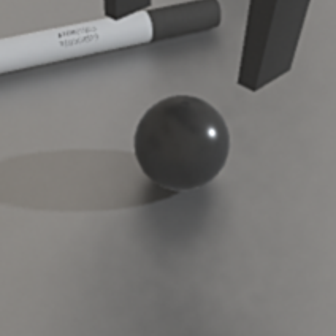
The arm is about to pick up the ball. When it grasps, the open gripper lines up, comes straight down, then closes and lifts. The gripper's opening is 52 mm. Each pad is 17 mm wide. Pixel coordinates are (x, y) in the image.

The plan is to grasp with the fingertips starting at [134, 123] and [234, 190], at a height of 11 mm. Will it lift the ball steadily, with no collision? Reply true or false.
true
